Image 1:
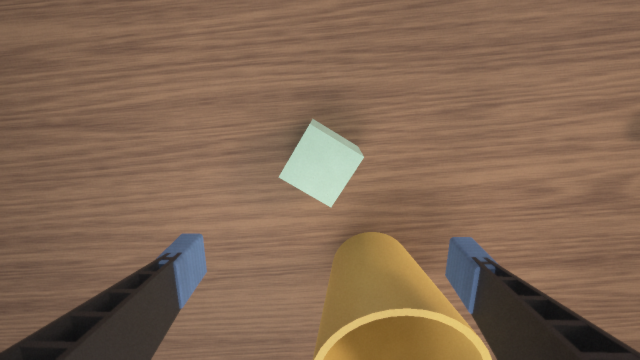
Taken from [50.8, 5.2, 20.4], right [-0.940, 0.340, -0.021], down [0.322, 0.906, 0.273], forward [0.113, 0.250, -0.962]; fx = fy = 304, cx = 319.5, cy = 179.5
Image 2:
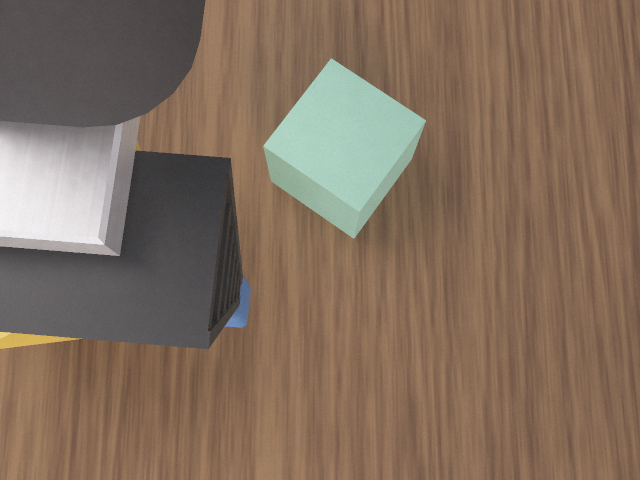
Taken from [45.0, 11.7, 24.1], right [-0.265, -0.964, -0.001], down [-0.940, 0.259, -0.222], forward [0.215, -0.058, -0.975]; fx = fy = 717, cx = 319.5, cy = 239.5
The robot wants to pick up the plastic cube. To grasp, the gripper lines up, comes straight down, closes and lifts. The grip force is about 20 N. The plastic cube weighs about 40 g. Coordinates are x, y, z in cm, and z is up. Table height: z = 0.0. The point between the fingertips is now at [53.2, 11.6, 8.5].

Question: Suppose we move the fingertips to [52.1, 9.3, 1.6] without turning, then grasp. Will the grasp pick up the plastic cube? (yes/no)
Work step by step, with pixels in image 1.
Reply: Open fingertips: [245, 162] and [412, 163]
Their height above the table: 1.6 cm
Way in: clear.
The fingers overlap it by 2.0 cm from their tips.
Width at the pads: 4.8 cm
Once gripped, the pads press on it about 5° from head-on.
Weight: about 40 g
Center of mass: [321, 160], 0.3 cm horizontally from the middle of where it's gripped
The pads can hold that.
Answer: yes
